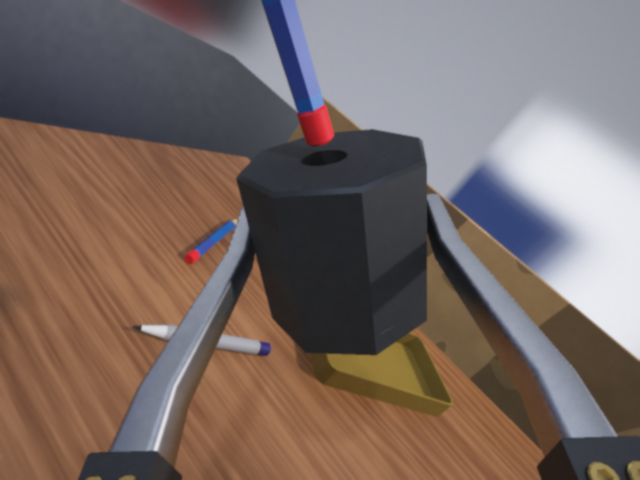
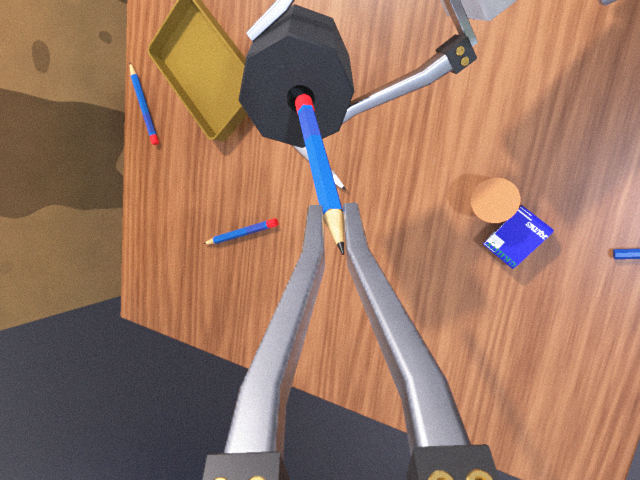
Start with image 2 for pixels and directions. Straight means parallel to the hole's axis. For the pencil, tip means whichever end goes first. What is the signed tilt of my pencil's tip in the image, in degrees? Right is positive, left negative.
-9.7°

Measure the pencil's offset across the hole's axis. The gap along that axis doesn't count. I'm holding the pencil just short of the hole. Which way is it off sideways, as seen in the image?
Right.

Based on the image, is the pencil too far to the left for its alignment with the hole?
No

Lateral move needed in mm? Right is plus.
-1.9 mm

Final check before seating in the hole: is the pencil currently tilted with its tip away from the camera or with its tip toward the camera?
It is tilted with its tip 2.7° toward the camera.

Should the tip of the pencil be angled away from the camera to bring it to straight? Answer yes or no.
yes

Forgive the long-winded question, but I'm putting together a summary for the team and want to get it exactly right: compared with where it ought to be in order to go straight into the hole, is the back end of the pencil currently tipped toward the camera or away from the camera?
Away

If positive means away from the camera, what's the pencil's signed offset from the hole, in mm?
-1.5 mm

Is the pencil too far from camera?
No
